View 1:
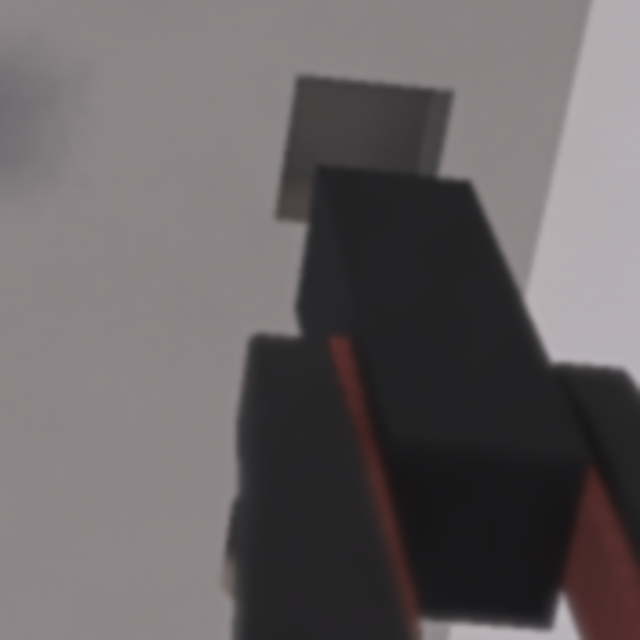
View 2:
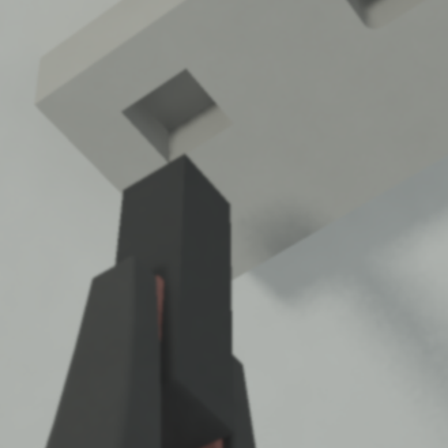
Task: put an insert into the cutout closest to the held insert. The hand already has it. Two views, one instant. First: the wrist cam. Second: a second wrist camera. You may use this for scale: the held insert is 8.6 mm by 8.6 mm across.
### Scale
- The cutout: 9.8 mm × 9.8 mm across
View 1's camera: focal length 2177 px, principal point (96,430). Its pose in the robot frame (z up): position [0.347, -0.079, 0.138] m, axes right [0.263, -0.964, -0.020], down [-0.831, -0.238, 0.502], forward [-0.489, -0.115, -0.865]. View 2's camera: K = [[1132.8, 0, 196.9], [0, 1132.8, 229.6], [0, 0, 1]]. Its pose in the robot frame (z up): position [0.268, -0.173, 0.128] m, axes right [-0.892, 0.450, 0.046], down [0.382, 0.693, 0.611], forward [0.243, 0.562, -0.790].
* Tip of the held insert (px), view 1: (381,244)
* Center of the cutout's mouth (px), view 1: (362,156)
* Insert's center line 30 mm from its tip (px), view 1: (461,501)
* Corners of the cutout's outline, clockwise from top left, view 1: (296,73), (455,90), (426,235), (273,220)
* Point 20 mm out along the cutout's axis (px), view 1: (394,302)
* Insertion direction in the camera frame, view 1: [0.02, -0.50, 0.86]
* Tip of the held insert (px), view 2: (176,197)
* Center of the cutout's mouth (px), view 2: (177,117)
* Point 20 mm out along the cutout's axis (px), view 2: (183,217)
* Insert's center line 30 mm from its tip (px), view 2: (167,398)
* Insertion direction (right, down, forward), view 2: [-0.05, -0.61, 0.79]
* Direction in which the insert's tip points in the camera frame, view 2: [0.01, -0.63, 0.77]
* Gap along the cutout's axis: 15.0 mm
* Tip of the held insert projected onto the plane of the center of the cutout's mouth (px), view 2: (173,124)
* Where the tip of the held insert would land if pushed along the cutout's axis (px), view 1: (359,140)
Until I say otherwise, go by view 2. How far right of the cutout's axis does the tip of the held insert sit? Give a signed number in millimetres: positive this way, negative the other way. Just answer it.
-0.6
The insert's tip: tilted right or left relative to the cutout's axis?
Right
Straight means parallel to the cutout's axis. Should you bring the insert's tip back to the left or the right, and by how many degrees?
The left, 3°
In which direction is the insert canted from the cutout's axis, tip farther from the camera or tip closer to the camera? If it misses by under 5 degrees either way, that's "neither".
neither
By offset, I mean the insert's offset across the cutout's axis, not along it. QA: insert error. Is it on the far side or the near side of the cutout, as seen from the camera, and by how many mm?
Far side, 0.9 mm
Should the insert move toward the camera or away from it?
toward
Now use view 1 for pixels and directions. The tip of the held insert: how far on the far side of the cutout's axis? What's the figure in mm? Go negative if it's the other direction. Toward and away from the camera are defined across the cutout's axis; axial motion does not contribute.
-1.1
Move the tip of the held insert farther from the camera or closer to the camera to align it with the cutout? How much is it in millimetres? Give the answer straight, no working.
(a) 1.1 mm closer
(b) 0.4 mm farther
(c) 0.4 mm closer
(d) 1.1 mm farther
d
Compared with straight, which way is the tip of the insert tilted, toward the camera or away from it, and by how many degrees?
Away from the camera, 3°
